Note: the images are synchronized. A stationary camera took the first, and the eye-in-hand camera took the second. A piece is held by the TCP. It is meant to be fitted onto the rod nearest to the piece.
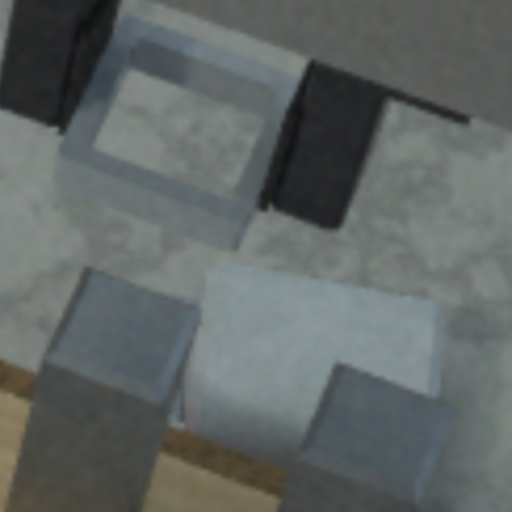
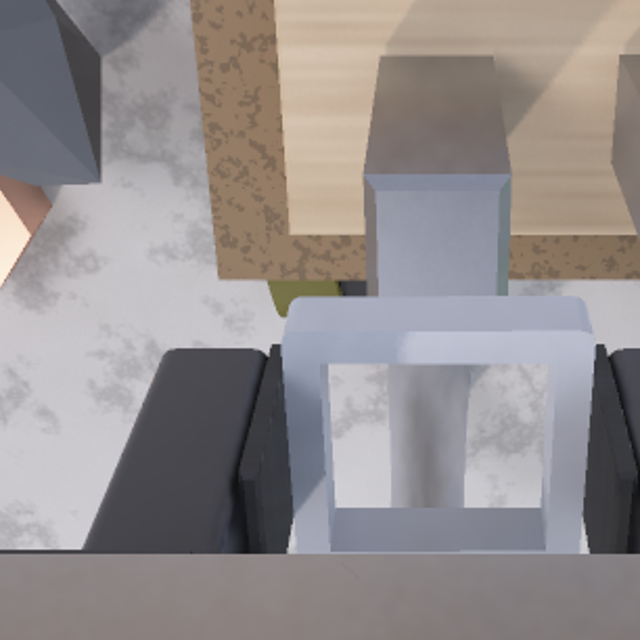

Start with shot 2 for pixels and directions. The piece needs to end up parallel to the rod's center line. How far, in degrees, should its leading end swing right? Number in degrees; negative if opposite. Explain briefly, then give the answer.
Leading end at (438,421)
10 mm back along its center line: (438,481)
If it were straight, that would be at (438,481)
The difference has a component of 0.0 px right
At about 11.13 px/mm, that's 0.0 / 11.13 = 0.0 mm
Its tail end leans asin(0.0 / 10) = 0° that way
=> 0
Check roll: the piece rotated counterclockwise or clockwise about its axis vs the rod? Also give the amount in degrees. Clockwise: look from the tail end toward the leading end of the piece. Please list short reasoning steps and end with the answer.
Across its leading end, its midline runs from (297,421) to (578,421)
Matched to the rod, that would run from (297,421) to (578,421)
So it's rolled about 0°
=> 0 degrees
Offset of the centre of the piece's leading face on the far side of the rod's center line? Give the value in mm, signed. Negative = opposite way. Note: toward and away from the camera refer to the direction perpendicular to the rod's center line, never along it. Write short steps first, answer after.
Shot 2: leading end at (438,421), rod at (437,247)
Shot 1: leading end at (174,148), rod at (124,328)
Let g be the gap along the axis, d the offset away from shot 2's camera, and s the offset to the right in shot 2
s ≈ 0.0 mm
In shot 2 it looks 16.7 mm out along the axis: 0.41 g + 0.91 d = 16.7
In shot 1 it looks 25.7 mm out along the axis: 0.59 g - 0.8 d - 0.1 s = 25.7
Solving: g = 42.5 mm, d = -0.8 mm
=> -0.8
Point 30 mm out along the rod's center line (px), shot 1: (157,207)
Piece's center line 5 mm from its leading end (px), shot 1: (180,125)
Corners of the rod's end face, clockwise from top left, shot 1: (93,271), (191,308), (156,387), (57,349)
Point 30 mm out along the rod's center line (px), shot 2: (438,364)
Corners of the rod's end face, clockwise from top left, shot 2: (375,191), (499,190), (496,301), (378,301)
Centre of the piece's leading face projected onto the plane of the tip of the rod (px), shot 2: (437,241)
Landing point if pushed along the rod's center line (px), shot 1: (126,323)
